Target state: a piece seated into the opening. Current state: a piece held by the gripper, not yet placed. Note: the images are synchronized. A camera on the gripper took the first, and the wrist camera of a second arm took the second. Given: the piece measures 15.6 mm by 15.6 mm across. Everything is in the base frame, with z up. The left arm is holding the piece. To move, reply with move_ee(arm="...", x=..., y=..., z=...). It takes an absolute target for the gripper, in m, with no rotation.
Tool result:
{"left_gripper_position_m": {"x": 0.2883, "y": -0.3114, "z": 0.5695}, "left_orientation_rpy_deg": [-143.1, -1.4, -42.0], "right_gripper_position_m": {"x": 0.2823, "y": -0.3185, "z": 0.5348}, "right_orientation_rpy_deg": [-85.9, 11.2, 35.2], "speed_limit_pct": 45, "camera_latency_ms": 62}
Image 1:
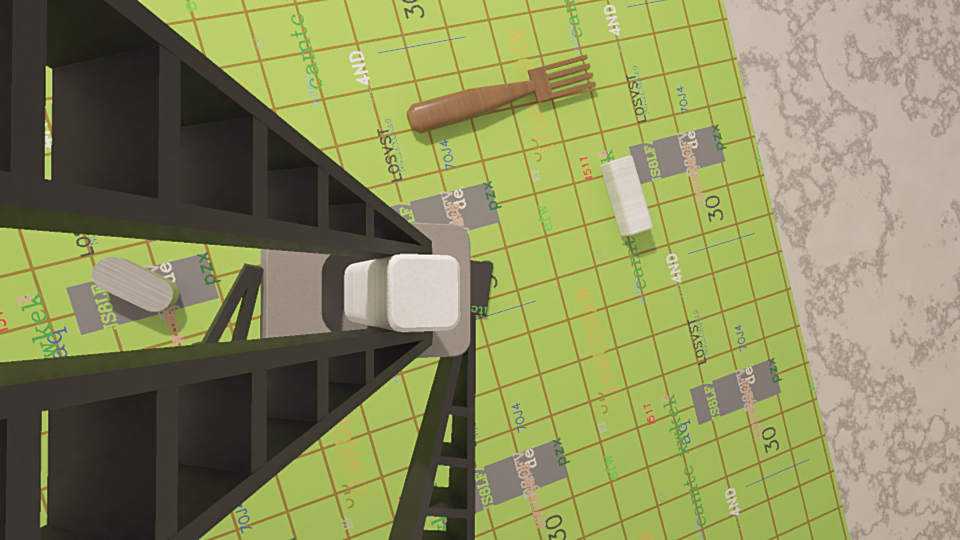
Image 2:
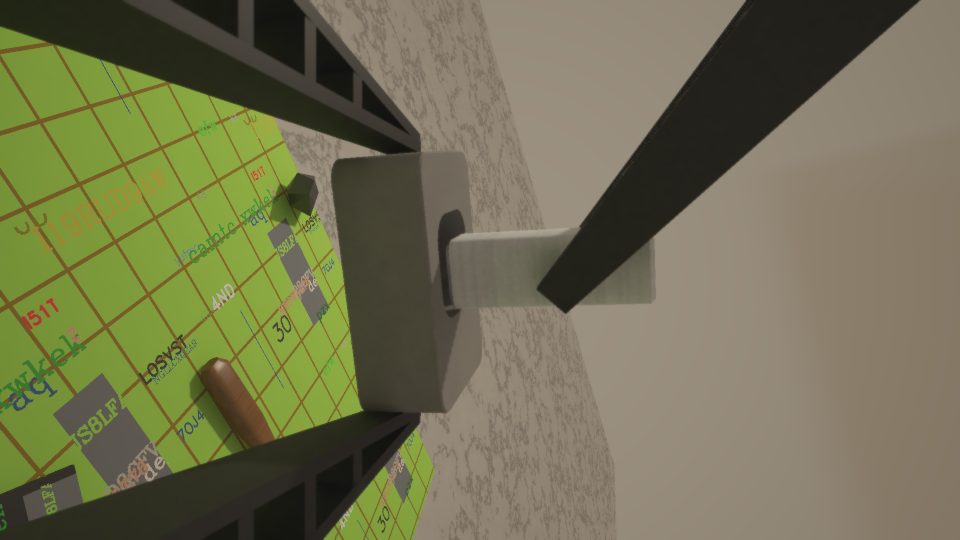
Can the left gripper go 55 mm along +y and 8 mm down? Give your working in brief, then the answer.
Now at {"x": 0.2883, "y": -0.3114, "z": 0.5695}
Move by {"x": 0.0000, "y": 0.0550, "z": -0.0080}
x: 0.2883 + 0.0000 = 0.2883
y: -0.3114 + 0.0550 = -0.2564
z: 0.5695 - 0.0080 = 0.5615
Final answer: move_ee(arm="left", x=0.2883, y=-0.2564, z=0.5615)
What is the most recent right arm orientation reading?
[-85.9, 11.2, 35.2]
